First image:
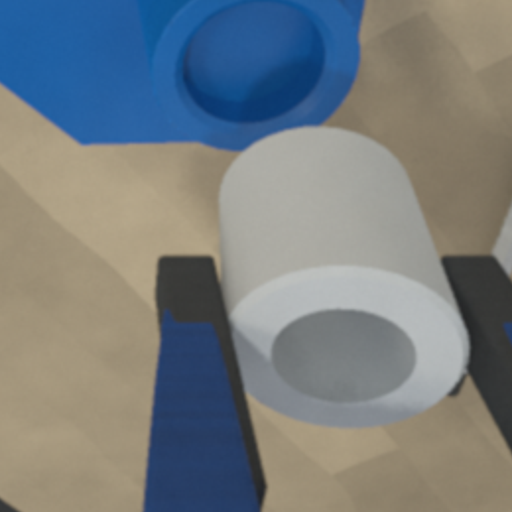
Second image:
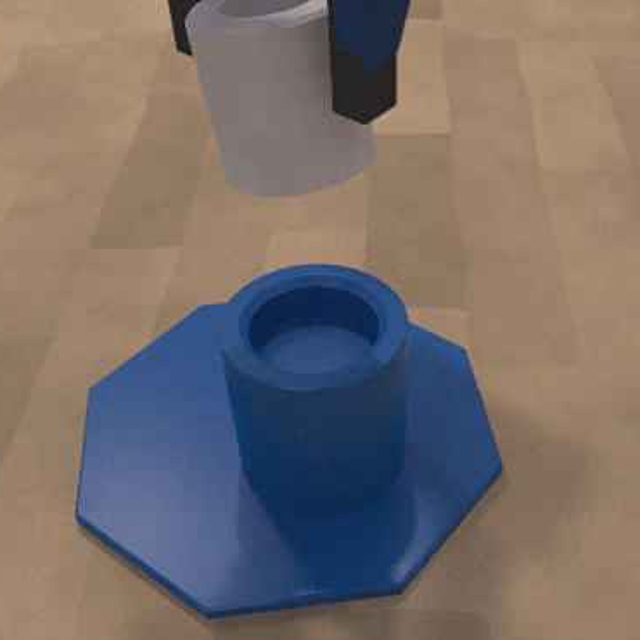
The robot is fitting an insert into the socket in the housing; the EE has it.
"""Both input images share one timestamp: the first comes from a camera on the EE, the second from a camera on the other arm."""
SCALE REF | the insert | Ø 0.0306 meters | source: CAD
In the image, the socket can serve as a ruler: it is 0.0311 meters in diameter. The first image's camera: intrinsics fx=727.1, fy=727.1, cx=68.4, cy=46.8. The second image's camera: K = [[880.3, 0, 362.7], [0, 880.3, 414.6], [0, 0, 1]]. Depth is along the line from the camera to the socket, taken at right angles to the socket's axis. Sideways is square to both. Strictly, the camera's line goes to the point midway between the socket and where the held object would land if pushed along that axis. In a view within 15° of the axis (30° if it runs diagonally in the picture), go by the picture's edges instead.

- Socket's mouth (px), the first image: (255, 70)
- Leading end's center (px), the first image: (313, 203)
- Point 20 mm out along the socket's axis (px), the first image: (278, 123)
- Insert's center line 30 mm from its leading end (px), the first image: (341, 355)
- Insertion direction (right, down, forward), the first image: [0.00, -0.49, 0.87]
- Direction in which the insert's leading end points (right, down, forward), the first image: [0.17, -0.48, 0.86]
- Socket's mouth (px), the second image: (313, 321)
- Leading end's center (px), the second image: (300, 160)
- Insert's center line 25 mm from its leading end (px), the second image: (274, 30)
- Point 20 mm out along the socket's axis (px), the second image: (307, 252)
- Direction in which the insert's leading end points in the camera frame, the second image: [0.14, 0.75, 0.65]
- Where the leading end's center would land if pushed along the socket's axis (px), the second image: (313, 321)
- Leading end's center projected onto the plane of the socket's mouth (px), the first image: (255, 70)

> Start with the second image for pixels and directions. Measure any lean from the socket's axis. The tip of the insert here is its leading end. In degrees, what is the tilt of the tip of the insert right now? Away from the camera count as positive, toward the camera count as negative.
-7°

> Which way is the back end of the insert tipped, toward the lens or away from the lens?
Away from the lens

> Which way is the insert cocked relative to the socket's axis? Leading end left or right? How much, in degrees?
Right, 7°

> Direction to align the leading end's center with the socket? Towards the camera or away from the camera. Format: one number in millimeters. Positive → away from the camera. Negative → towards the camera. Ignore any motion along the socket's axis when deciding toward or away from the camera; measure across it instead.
0
